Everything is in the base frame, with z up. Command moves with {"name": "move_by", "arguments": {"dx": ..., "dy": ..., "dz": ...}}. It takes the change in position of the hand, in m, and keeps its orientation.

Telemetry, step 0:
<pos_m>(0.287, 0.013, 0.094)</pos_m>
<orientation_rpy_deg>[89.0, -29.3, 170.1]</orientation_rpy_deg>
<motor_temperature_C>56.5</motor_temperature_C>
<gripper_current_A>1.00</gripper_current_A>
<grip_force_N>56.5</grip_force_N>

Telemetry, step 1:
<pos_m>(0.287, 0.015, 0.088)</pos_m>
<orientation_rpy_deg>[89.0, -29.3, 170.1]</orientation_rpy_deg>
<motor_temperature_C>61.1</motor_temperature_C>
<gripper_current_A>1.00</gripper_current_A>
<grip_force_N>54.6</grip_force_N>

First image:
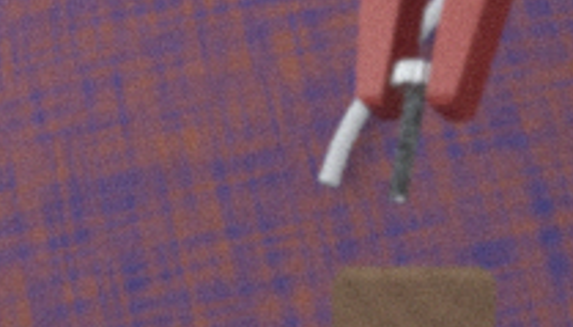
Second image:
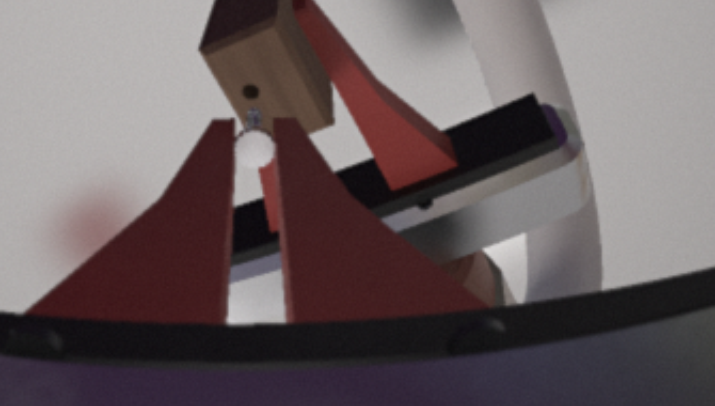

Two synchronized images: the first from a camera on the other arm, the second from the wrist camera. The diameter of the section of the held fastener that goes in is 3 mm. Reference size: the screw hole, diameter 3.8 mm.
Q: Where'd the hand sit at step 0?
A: (0.287, 0.013, 0.094)
